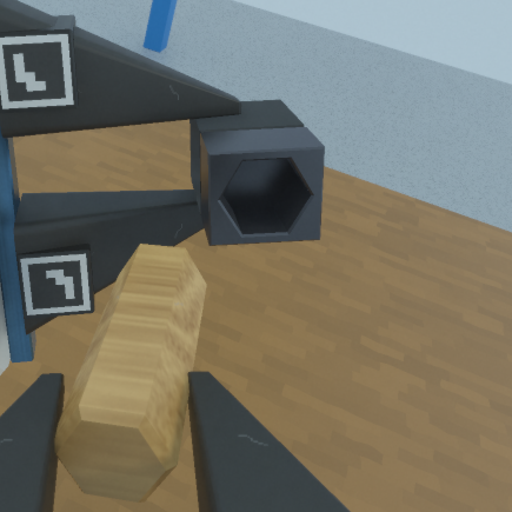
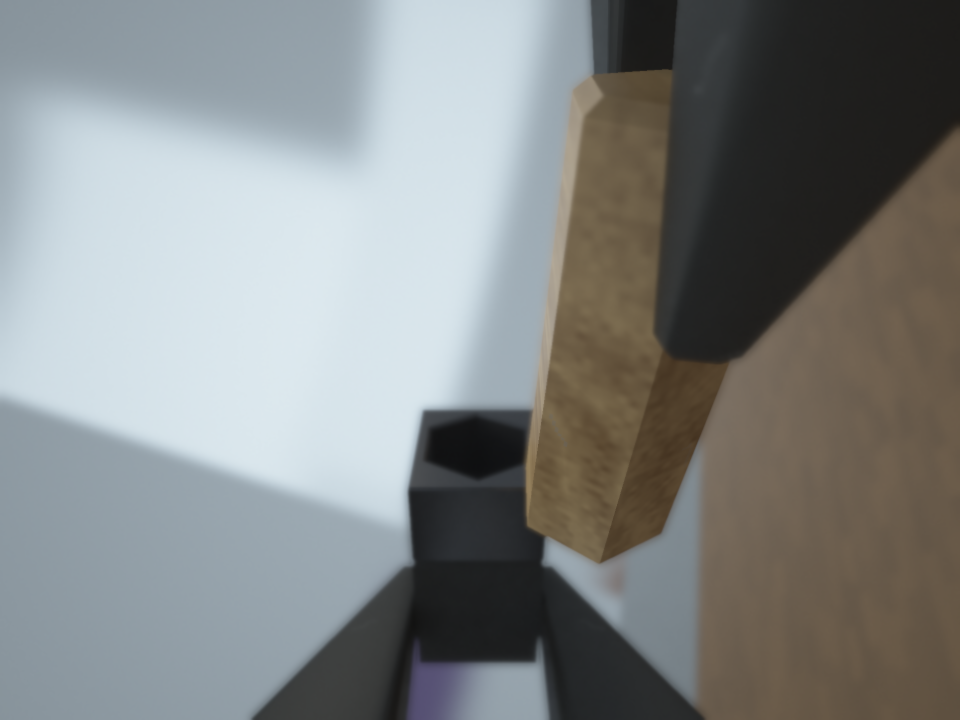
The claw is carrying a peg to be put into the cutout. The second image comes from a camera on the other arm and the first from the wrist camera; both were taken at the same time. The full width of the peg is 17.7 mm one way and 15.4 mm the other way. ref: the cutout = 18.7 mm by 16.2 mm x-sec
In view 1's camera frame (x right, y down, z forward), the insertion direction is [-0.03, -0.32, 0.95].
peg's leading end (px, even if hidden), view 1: (163, 276)
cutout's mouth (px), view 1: (266, 198)
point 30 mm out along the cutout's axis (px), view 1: (306, 273)
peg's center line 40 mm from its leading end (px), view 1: (119, 428)
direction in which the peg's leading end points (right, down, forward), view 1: [0.18, -0.35, 0.92]
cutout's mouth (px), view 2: (478, 443)
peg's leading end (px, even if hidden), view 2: (588, 505)
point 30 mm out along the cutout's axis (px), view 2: (478, 261)
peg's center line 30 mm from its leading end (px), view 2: (641, 289)
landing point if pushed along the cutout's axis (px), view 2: (584, 539)
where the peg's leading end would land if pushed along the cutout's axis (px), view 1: (161, 263)
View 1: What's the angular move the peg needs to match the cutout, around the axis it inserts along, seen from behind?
3 degrees counterclockwise
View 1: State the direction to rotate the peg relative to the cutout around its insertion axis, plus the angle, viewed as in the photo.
counterclockwise, 3°
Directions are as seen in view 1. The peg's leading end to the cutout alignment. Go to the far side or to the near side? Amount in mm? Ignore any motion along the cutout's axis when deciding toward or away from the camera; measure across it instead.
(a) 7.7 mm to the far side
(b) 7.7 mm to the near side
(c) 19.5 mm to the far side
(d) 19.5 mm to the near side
b
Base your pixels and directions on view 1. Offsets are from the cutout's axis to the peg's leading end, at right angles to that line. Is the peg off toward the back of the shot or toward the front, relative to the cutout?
Toward the back
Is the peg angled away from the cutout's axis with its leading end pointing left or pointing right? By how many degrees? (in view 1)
right, 12°
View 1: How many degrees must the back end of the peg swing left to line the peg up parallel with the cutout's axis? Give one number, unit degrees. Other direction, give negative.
-12
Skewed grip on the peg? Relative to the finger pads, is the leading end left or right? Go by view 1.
right
